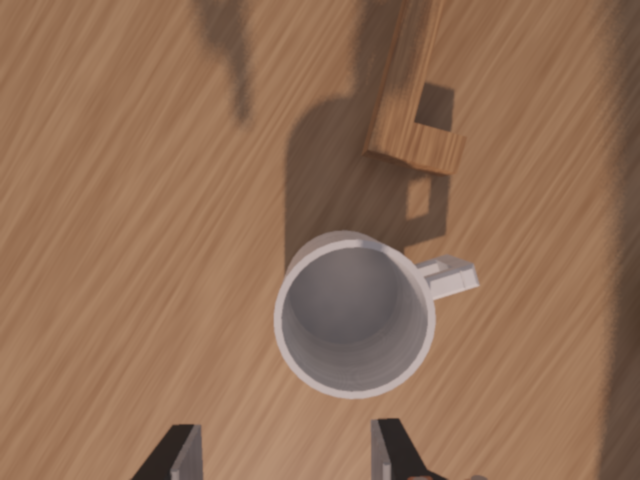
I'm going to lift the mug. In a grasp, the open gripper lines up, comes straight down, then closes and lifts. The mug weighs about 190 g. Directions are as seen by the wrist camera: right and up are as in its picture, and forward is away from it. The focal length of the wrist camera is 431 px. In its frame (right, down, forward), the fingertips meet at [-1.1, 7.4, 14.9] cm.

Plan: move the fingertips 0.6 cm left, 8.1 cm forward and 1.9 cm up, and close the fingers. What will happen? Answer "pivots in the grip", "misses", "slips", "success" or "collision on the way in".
success

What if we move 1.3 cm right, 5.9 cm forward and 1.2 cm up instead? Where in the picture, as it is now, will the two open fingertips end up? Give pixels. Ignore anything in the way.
[263, 369] and [383, 366]

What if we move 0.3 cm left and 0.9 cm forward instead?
[202, 444] and [360, 440]

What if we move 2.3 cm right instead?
[270, 456] and [438, 451]

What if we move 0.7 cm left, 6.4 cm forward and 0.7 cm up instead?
[223, 378] and [341, 374]

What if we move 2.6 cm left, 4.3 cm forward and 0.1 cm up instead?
[171, 405] and [301, 401]

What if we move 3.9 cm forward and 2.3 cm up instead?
[227, 359] and [360, 355]
